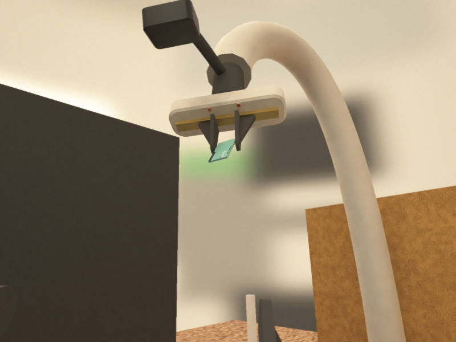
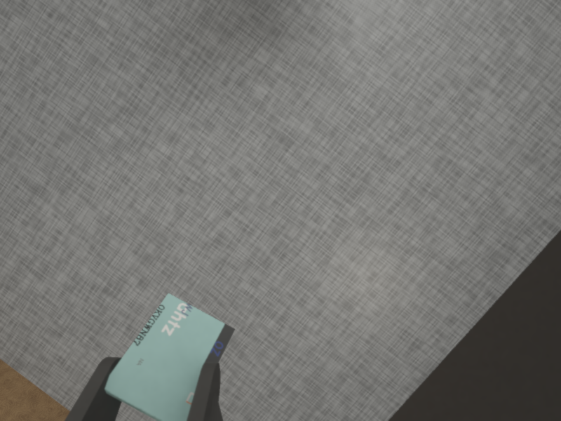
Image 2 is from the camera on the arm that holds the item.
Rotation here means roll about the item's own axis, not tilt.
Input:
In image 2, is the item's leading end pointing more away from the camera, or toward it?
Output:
Away
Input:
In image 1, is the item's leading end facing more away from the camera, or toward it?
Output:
Toward
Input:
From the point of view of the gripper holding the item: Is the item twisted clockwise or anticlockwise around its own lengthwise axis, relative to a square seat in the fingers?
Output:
Clockwise
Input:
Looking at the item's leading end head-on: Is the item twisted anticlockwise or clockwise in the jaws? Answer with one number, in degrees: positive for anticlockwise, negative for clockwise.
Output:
+20
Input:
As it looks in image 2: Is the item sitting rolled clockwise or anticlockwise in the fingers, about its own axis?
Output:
Clockwise
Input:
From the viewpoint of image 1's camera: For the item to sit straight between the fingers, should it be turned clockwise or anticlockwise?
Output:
Clockwise
